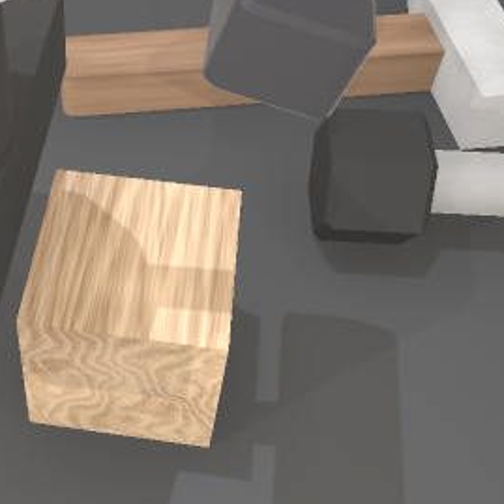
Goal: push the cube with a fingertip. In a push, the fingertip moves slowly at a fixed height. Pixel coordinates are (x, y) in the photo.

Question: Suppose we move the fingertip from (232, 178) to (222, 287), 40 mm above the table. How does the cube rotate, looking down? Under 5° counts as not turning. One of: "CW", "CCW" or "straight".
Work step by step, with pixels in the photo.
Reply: In the photo, it goes mostly down.
The center of mass is at (133, 309). Projected to the push's height, it's at (133, 292).
The push's line passes right of the center of mass.
Pushing down, right of the center of mass, turns it clockwise.
Answer: CW
